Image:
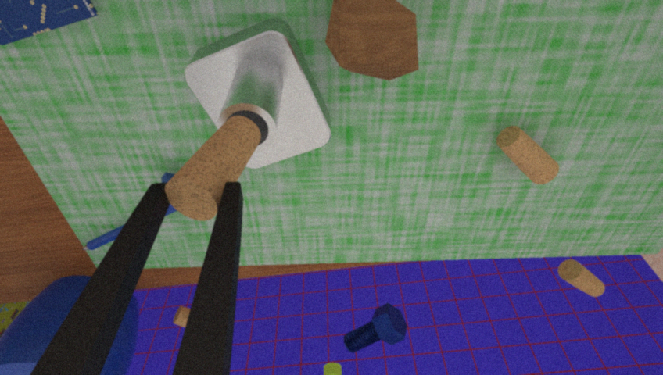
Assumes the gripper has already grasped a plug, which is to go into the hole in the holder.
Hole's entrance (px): (247, 129)
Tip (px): (243, 132)
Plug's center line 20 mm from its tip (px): (222, 159)
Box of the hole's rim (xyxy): [225, 110, 268, 147]
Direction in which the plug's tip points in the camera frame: [0.24, -0.64, 0.73]
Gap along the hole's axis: 2 mm
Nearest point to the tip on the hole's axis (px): (246, 132)
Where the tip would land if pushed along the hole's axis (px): (243, 129)

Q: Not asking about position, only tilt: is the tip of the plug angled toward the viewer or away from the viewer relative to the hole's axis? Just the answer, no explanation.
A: Toward

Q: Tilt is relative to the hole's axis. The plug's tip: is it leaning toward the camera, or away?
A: toward

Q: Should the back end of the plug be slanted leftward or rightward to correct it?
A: It should be slanted rightward.

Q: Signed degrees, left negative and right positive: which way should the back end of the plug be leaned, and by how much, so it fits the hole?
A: +15°
